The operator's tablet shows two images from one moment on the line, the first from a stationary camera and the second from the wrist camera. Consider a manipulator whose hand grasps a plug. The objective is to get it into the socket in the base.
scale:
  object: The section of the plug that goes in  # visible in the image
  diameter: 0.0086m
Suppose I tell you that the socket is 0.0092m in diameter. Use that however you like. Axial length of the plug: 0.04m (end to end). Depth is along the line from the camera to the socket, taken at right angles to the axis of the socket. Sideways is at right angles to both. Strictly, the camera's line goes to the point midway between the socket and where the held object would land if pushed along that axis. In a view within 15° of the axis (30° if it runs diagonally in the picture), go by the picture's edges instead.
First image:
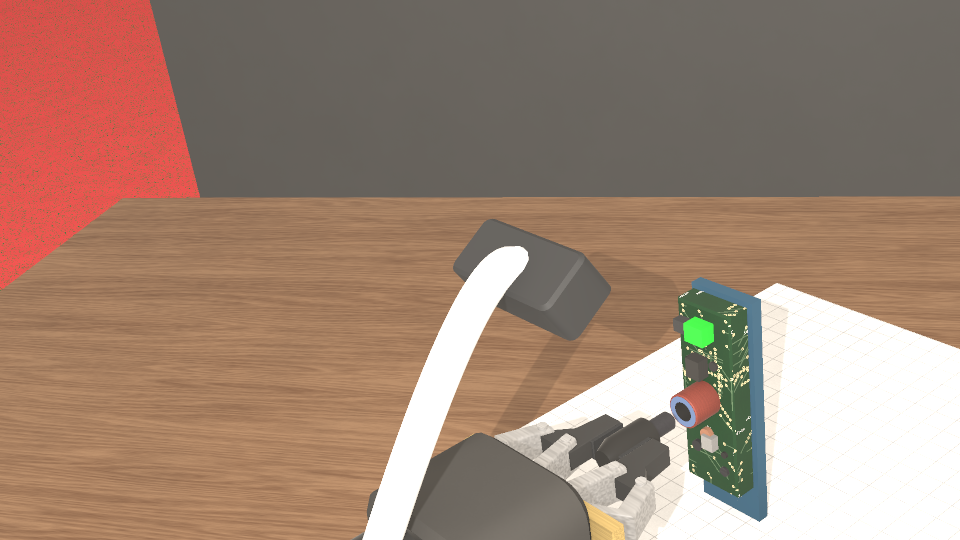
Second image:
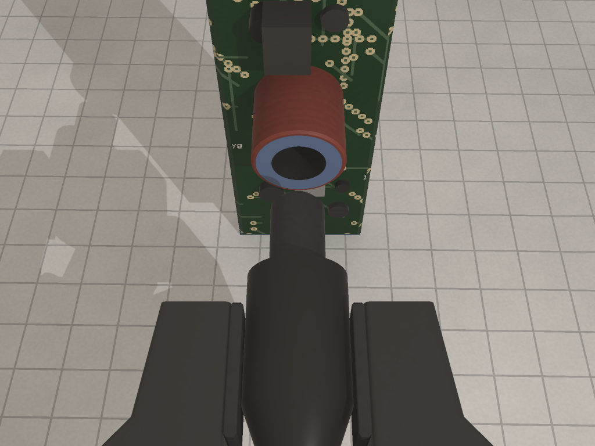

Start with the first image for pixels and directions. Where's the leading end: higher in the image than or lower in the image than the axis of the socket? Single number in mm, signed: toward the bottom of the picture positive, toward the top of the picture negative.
0
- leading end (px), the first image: (670, 419)
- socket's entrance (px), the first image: (683, 411)
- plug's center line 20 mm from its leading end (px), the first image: (637, 439)
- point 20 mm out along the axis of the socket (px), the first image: (650, 432)
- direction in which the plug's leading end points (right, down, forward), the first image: [0.77, -0.37, 0.51]
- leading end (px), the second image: (297, 201)
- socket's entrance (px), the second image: (298, 163)
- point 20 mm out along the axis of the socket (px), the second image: (298, 268)
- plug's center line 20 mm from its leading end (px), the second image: (297, 315)
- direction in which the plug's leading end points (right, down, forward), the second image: [0.00, -0.84, 0.54]
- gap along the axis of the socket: 8 mm
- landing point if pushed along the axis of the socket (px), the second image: (297, 163)
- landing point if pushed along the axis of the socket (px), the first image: (682, 411)
